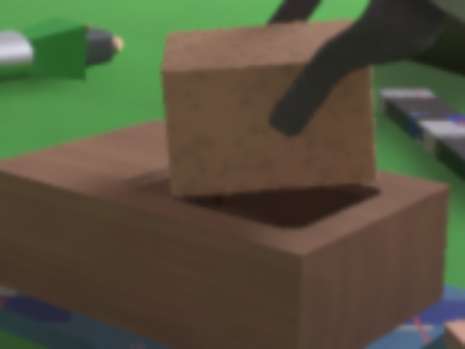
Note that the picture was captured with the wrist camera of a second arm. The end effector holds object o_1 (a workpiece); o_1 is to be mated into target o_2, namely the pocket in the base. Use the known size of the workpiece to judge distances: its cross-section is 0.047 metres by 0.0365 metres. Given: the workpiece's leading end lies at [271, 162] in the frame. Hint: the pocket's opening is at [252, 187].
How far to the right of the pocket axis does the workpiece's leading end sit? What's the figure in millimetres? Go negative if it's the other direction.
4.4
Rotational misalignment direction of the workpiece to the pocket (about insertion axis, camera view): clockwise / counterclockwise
counterclockwise
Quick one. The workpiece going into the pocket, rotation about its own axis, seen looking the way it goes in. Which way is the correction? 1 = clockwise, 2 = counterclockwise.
1
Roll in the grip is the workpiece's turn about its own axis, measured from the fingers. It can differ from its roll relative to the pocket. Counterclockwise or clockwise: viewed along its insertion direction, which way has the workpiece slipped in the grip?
It has slipped clockwise in the grip.
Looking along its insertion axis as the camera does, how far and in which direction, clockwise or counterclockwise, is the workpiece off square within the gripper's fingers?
It's 5° clockwise off square in the fingers.
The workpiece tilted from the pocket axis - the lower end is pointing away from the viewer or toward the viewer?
Away
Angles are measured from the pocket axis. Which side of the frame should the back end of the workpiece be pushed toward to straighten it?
Right
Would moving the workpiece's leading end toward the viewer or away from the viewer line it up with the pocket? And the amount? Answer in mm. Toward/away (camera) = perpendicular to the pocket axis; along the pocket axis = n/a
Can't tell exactly from this view: probably between 6.0 mm toward and 5.0 mm away. I'd look again from closer, or from another side.
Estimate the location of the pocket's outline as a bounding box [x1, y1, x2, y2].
[124, 153, 378, 228]
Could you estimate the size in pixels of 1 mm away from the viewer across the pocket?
1.2
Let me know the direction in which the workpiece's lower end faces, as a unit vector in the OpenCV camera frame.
[0.07, 0.98, 0.21]
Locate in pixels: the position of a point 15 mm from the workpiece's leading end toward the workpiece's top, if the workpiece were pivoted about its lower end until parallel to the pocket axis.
[274, 101]
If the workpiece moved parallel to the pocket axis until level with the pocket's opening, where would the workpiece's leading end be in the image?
[270, 184]
